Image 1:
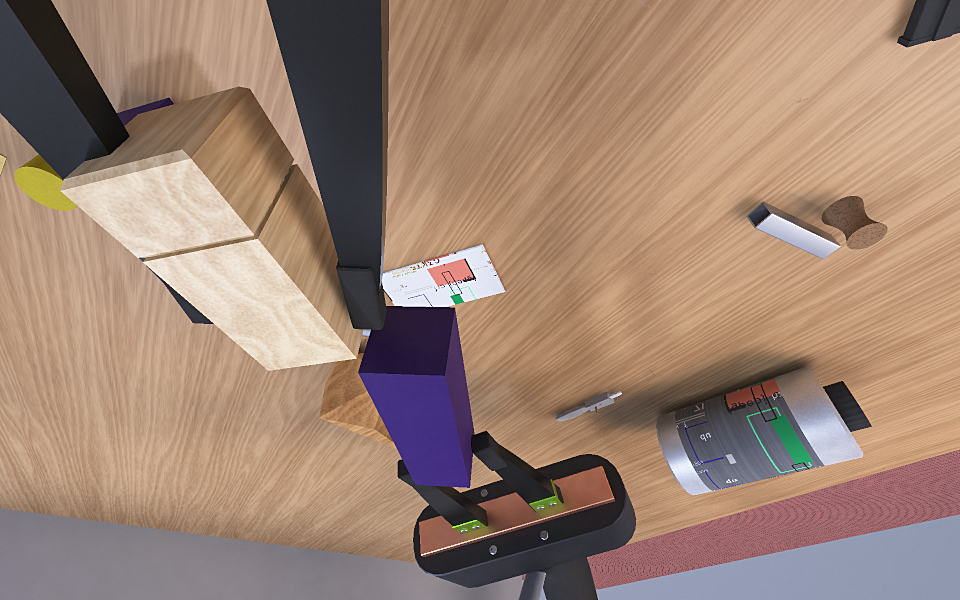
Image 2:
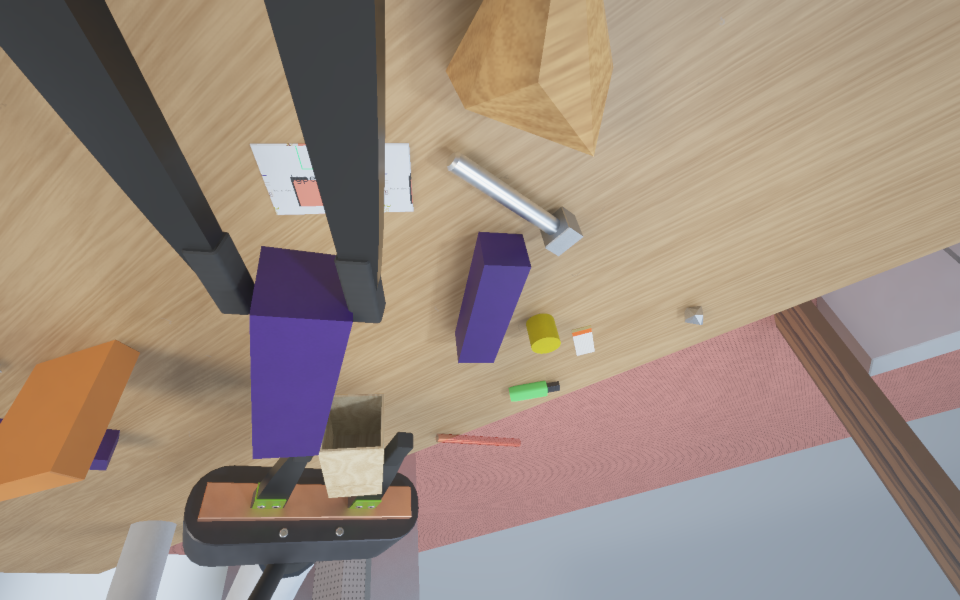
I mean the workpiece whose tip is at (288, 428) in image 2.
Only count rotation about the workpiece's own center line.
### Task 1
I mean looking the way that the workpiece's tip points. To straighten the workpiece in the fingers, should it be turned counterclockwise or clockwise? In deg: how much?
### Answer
Clockwise, 14°
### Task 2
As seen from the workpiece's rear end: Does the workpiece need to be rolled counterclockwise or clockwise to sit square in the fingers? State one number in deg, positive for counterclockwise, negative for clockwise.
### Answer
-14
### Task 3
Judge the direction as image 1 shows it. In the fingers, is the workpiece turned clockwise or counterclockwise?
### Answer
Clockwise
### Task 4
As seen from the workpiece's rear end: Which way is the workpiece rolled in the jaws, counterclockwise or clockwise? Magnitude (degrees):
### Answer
Counterclockwise, 14°
